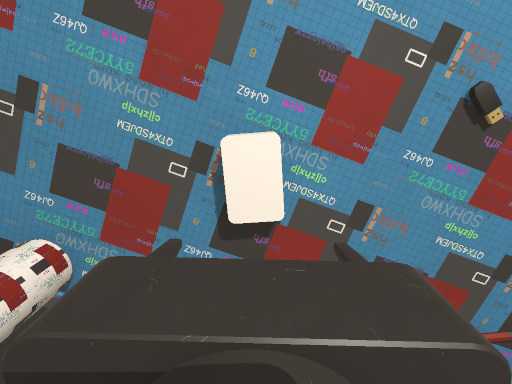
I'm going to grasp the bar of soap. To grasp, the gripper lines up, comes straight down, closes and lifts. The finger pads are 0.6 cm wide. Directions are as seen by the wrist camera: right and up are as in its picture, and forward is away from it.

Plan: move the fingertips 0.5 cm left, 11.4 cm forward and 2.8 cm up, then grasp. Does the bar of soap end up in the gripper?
No.
